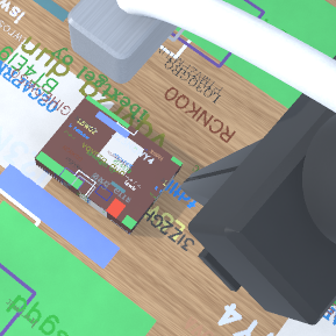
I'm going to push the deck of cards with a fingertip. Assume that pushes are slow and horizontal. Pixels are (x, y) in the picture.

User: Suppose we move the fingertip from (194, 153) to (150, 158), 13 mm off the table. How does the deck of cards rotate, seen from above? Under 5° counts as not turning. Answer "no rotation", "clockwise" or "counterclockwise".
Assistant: clockwise
